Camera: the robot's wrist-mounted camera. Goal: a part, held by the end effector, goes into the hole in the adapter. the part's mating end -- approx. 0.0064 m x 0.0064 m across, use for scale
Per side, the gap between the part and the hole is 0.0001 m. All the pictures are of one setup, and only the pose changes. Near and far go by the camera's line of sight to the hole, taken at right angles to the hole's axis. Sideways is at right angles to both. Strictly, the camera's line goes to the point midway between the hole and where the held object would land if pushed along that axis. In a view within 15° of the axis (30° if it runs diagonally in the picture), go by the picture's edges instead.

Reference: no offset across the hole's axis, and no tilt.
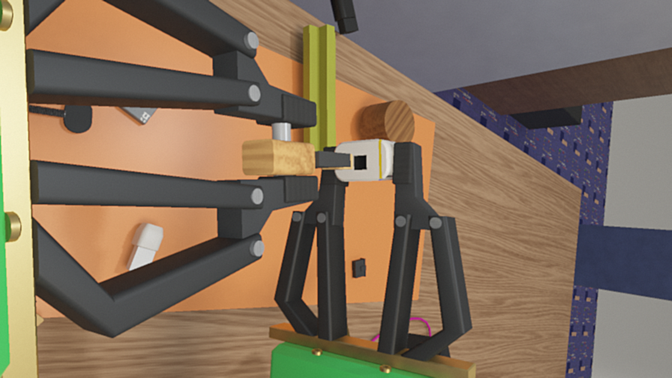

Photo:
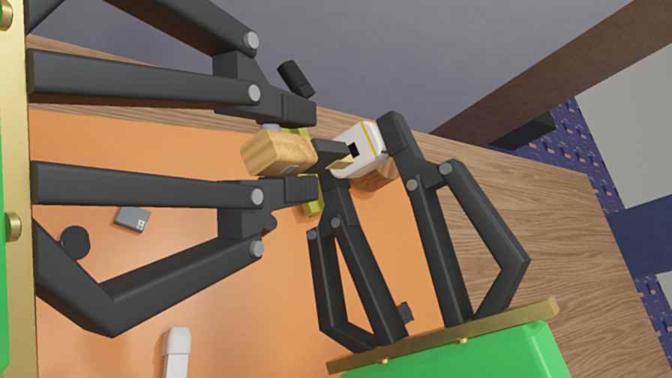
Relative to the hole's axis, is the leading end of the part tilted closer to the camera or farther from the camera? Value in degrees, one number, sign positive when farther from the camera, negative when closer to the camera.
+0.4
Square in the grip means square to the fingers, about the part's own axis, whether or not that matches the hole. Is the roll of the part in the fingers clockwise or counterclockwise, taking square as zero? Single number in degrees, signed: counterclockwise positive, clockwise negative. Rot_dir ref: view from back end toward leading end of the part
+27.1
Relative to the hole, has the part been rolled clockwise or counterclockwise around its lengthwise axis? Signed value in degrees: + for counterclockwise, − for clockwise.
+2.5
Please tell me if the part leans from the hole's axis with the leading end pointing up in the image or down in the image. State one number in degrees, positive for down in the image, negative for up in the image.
+0.3
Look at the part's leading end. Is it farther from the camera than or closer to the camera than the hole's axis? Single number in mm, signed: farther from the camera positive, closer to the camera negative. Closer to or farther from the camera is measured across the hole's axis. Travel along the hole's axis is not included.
-2

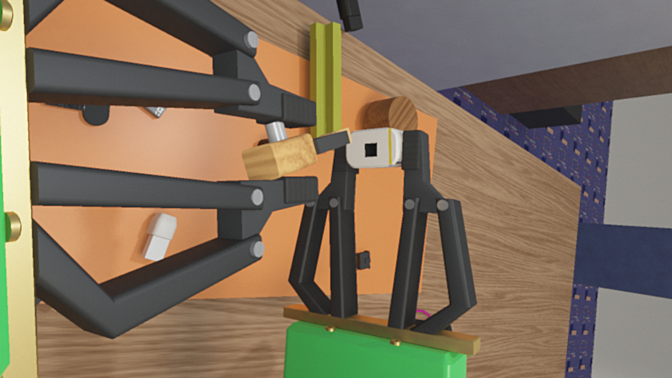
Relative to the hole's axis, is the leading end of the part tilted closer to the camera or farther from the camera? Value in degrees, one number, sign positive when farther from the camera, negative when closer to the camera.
+3.1
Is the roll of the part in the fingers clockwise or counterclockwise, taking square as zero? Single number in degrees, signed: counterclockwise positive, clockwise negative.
+7.5
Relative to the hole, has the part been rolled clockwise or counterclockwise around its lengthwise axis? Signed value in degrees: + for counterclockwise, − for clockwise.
+7.5
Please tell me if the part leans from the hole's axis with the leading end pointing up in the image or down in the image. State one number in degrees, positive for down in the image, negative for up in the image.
-13.1

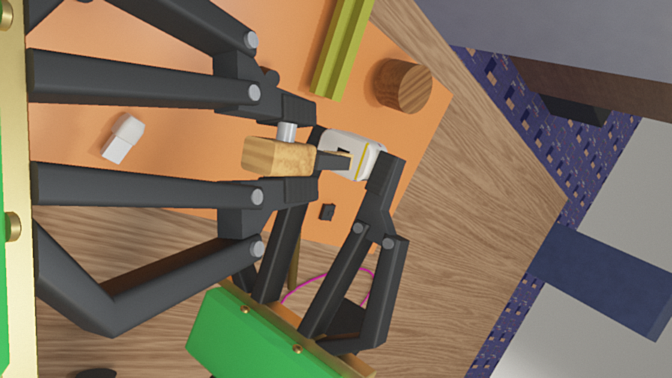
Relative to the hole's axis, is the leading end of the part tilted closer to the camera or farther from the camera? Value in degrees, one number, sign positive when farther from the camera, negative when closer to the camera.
+0.1
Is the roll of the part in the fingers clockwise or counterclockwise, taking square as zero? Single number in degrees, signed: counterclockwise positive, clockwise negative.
-14.4
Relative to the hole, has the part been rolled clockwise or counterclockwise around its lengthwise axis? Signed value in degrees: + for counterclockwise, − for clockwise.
+8.2
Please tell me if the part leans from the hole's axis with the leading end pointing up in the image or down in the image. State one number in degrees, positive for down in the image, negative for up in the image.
0.0
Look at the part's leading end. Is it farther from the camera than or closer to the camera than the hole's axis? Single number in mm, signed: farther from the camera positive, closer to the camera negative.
-6

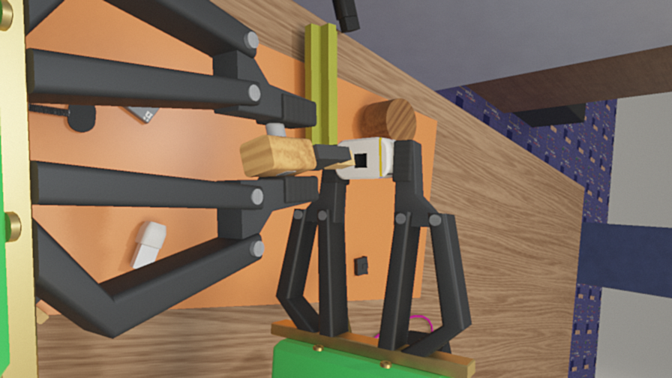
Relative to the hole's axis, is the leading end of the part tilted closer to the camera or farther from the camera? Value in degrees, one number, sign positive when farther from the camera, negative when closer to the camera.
-0.5
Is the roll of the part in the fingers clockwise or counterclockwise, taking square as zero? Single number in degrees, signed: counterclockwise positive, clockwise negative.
+13.5
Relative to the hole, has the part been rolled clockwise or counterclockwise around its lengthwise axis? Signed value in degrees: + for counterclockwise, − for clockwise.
+13.5
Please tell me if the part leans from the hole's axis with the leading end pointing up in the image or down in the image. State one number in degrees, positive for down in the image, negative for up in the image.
-0.4
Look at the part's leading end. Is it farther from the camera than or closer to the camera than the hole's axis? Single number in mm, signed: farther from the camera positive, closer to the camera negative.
-1

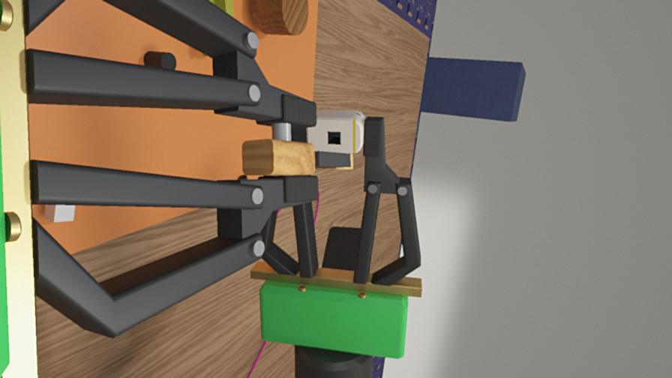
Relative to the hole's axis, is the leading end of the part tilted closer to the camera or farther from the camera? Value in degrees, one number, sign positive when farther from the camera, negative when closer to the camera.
+9.5
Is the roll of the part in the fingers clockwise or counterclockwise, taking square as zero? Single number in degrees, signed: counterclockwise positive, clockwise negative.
0.0
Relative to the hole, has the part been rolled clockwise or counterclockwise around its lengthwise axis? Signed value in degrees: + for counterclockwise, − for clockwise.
+9.1
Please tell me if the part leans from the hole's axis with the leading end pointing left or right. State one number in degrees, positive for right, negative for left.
+28.7

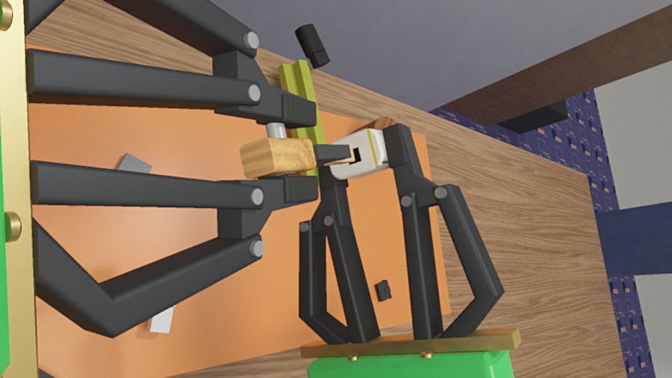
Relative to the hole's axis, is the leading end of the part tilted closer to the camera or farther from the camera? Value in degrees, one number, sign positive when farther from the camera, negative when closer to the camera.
-0.5
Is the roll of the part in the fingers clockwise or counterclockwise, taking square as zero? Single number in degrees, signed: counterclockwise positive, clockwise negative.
+10.4
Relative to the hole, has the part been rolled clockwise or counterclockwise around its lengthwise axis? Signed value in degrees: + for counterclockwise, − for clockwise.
-3.6
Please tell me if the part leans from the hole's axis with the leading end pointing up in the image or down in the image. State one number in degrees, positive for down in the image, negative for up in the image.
-2.4
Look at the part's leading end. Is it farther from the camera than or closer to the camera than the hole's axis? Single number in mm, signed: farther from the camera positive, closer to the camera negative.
-3
